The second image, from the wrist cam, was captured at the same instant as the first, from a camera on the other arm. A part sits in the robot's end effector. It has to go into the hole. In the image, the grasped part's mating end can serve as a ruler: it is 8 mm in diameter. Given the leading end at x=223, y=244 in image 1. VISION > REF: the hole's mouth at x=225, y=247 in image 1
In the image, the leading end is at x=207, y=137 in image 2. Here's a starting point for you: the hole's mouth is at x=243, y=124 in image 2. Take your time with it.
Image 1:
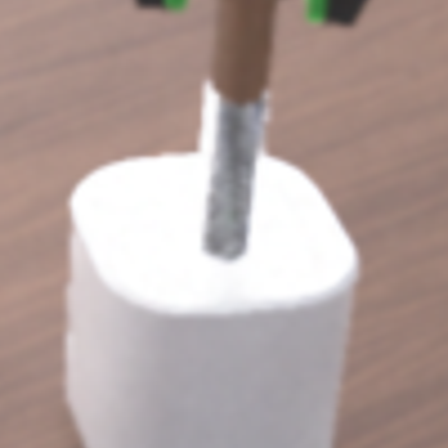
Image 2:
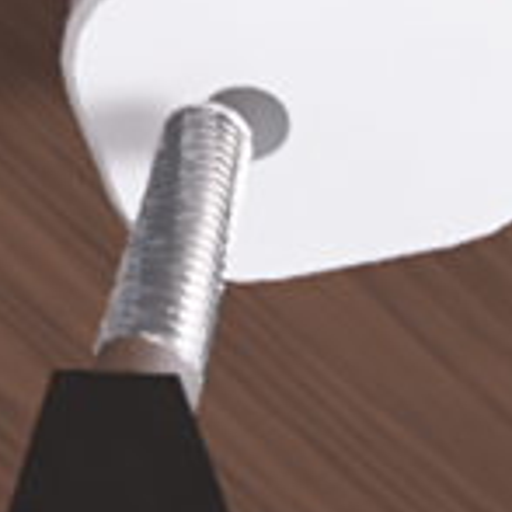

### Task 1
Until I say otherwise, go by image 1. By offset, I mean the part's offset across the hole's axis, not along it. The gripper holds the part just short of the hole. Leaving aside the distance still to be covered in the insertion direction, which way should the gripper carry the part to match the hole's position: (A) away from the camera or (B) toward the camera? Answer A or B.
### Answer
A
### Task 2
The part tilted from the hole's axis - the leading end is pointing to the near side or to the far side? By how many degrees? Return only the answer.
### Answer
far side, 8 degrees
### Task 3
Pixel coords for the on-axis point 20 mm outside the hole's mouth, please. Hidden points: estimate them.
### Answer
x=237, y=124
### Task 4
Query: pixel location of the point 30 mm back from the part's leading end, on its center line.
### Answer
x=240, y=70
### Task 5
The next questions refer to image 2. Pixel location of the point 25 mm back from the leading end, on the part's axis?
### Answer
x=151, y=353
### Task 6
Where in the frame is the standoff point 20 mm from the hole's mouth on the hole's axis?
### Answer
x=245, y=289
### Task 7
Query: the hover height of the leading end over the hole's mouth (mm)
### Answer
2 mm
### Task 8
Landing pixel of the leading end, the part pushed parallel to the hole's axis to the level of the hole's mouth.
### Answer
x=207, y=119
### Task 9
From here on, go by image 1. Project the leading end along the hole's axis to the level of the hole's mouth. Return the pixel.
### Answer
x=222, y=259
